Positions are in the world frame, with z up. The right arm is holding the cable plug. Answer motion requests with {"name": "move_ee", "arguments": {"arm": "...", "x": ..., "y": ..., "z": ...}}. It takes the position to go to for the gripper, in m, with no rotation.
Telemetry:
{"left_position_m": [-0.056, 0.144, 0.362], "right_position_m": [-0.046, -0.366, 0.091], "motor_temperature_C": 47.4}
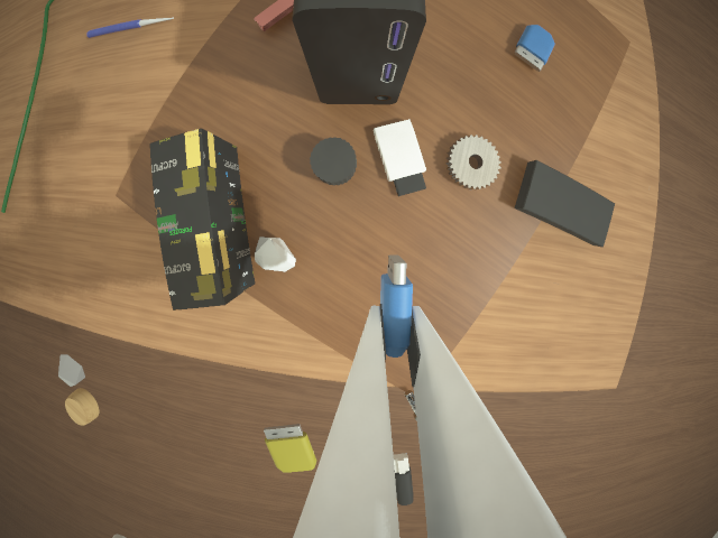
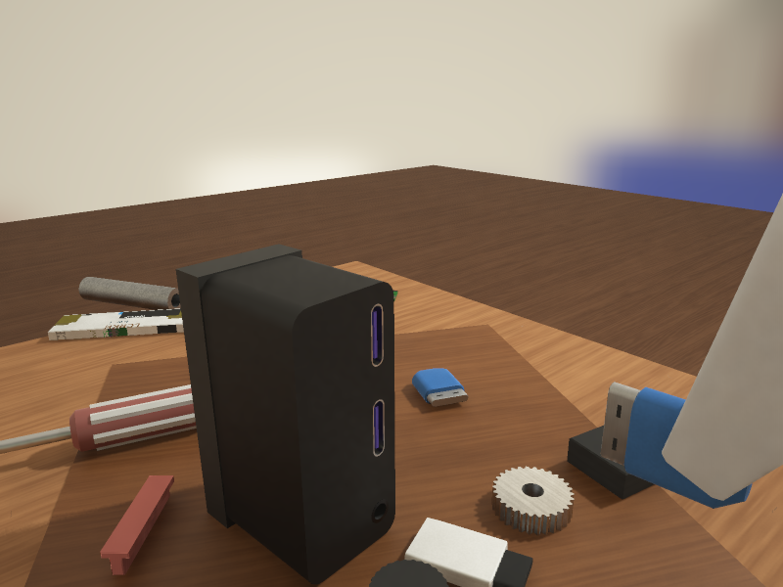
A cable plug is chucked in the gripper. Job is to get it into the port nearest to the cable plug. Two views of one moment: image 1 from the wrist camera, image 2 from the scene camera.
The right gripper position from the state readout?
[-0.046, -0.366, 0.091]
